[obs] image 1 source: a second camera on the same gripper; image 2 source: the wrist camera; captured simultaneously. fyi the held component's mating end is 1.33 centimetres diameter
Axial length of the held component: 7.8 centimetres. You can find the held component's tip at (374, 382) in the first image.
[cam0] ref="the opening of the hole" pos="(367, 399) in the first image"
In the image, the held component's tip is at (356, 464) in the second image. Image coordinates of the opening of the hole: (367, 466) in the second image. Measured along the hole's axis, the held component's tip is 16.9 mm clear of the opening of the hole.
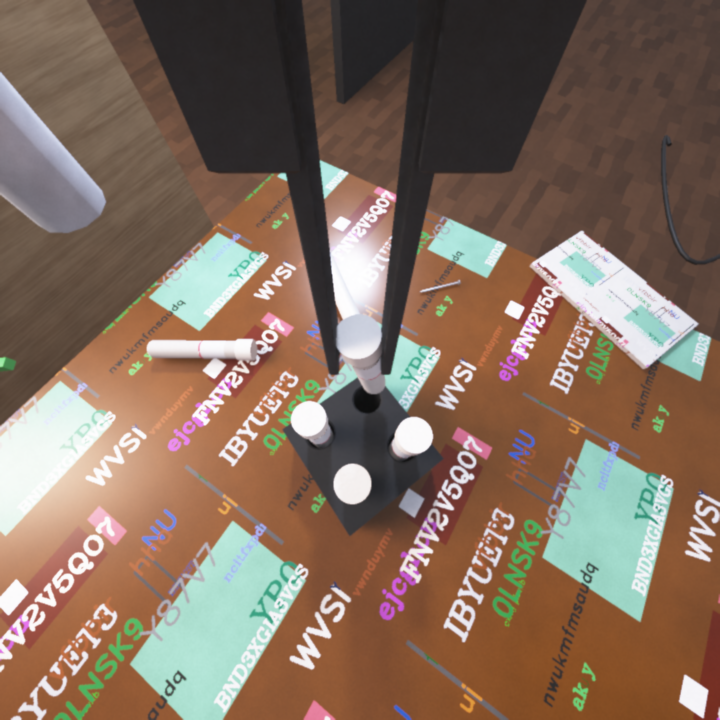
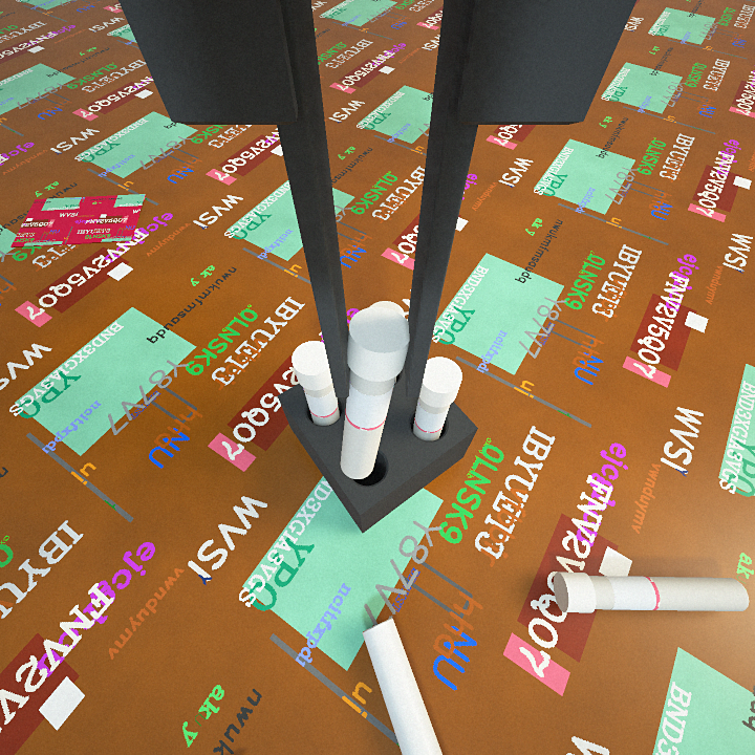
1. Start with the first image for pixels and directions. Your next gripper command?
Tilt the held component's top 6° right and 7° away from the camera, pivoting on its bottom. Move the held component 0.0032 m left and 0.0056 m toward the camera. Then guide it straight in.
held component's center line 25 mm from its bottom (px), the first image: (370, 372)
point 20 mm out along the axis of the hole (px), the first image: (367, 390)
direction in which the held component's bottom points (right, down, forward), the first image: [0.11, 0.27, 0.96]
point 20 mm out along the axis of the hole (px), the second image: (366, 449)
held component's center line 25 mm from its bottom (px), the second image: (362, 433)
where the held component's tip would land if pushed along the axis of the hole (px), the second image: (358, 477)
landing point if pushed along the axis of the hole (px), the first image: (373, 391)
